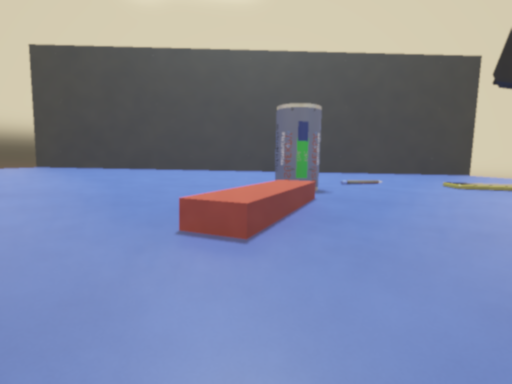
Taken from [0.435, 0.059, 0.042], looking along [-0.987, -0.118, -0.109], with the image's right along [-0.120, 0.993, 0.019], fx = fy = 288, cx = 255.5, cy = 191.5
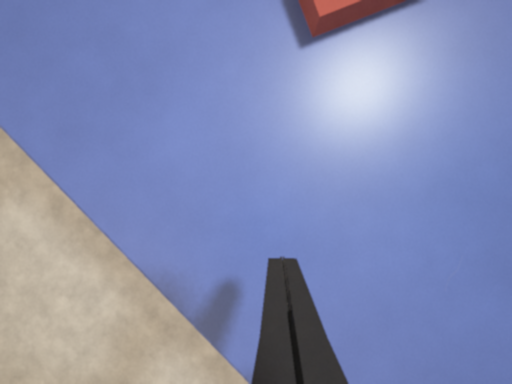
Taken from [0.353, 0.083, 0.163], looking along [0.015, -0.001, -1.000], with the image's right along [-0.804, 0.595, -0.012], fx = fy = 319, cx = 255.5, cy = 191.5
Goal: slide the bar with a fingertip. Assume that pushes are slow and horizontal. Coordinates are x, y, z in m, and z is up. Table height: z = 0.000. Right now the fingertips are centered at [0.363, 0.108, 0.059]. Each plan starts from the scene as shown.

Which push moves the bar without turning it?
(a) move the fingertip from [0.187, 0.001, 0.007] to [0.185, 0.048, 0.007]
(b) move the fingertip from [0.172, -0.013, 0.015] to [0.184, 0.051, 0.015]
(a)

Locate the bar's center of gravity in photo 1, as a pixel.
[269, 198]
